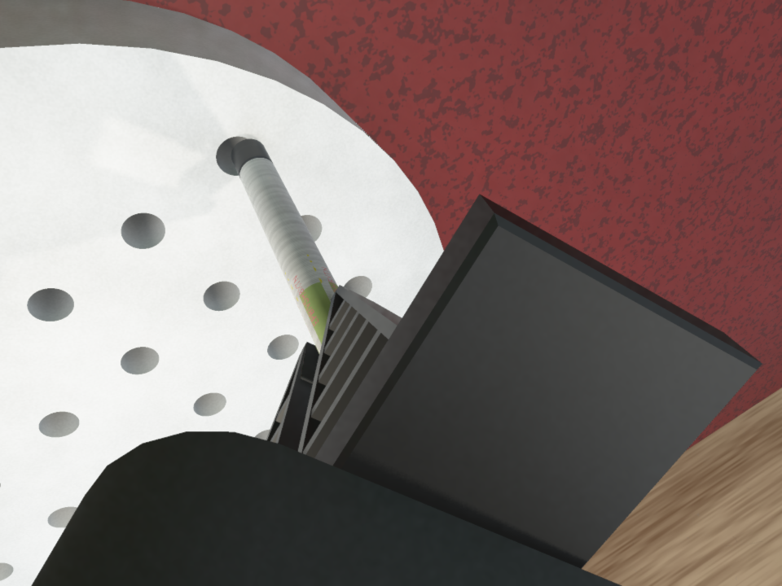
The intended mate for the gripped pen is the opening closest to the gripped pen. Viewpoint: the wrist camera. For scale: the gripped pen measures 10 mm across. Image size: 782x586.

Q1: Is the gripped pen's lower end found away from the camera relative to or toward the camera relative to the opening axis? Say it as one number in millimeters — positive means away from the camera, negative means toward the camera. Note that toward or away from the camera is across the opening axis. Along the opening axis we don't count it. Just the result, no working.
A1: -0.3
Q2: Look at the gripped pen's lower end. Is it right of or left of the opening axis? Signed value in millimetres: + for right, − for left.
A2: 3.1
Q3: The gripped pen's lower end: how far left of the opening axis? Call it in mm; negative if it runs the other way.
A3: -3.1
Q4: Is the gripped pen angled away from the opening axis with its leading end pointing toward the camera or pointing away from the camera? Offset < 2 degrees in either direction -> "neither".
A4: Toward
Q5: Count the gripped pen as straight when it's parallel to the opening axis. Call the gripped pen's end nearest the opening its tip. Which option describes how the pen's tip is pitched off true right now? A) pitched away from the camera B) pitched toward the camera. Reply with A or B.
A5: B
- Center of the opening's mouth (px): (237, 156)
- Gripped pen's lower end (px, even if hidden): (247, 152)
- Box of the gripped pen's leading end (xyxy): [233, 140, 261, 164]
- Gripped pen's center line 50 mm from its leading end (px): (302, 265)
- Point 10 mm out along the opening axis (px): (245, 171)
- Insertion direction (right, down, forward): [-0.41, -0.57, 0.71]
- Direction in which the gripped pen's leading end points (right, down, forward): [-0.40, -0.67, 0.62]
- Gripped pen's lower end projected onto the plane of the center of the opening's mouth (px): (246, 150)
